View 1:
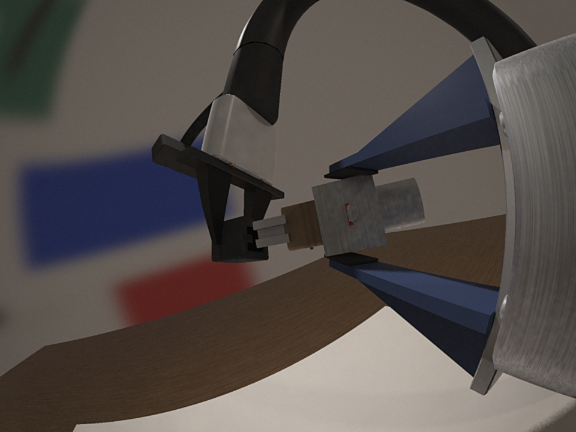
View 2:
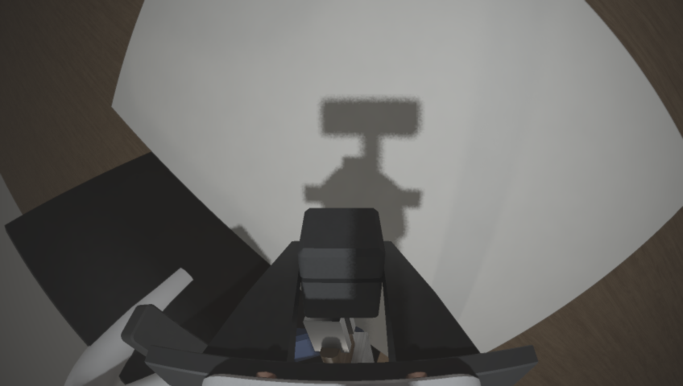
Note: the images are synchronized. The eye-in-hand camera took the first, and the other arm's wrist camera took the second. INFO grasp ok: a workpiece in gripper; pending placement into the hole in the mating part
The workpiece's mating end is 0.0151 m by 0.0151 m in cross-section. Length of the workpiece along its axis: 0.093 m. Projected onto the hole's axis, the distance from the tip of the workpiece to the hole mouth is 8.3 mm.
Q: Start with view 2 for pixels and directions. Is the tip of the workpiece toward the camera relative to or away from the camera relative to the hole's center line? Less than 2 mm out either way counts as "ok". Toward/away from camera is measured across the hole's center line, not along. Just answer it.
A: ok
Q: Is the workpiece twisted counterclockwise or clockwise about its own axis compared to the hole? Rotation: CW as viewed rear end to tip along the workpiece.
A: Counterclockwise
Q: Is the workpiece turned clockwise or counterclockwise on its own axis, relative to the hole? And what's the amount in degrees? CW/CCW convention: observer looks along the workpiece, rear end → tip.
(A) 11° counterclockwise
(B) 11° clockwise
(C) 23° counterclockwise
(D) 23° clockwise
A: A
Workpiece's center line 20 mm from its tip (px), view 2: (335, 338)
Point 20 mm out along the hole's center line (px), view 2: (341, 324)
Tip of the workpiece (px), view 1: (260, 234)
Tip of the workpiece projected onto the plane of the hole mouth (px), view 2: (325, 293)
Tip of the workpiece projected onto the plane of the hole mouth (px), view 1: (249, 236)
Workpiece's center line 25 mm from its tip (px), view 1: (299, 226)
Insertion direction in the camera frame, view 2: [0.00, -0.87, -0.49]
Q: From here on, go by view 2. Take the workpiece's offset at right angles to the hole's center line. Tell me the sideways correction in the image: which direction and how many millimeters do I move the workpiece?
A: Right, 6.2 mm
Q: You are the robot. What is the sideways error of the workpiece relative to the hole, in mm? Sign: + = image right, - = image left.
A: -6.2 mm
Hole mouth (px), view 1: (256, 239)
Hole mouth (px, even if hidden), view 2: (341, 292)
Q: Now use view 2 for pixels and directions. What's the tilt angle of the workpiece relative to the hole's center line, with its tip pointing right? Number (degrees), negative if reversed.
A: -10
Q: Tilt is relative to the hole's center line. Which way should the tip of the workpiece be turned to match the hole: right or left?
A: Right
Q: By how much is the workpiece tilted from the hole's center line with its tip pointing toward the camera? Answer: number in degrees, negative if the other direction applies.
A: -4
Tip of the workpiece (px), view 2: (325, 307)
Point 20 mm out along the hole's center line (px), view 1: (282, 234)
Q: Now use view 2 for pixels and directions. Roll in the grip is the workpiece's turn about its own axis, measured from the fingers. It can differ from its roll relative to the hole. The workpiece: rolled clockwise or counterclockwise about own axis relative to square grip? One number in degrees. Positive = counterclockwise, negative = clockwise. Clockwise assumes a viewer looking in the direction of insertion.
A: -3
